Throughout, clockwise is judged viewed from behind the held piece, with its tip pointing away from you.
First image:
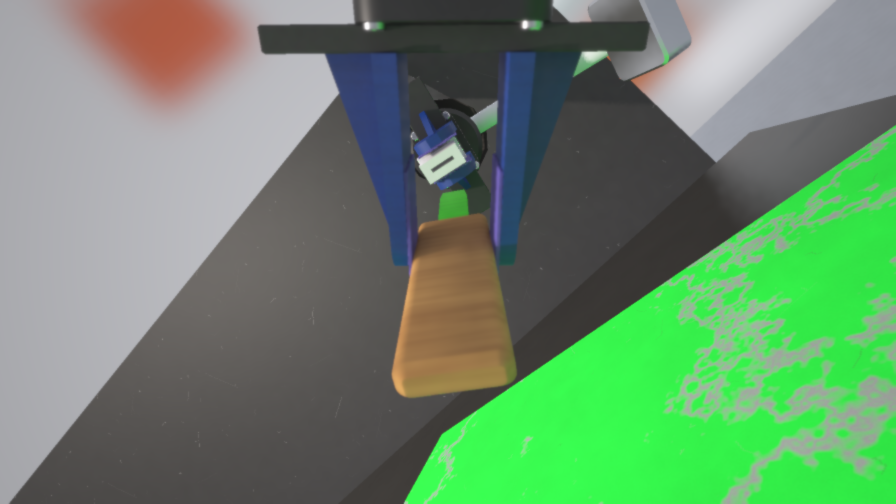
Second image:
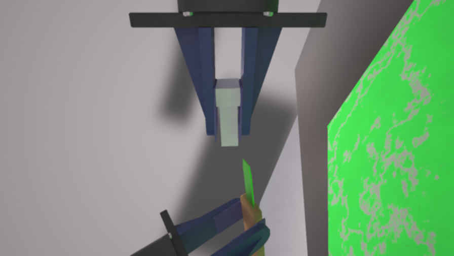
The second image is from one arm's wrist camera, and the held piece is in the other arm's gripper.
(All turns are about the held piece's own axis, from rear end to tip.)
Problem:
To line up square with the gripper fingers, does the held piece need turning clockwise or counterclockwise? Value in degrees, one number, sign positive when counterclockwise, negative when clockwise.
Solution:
-10
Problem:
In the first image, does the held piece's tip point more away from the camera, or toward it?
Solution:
Away
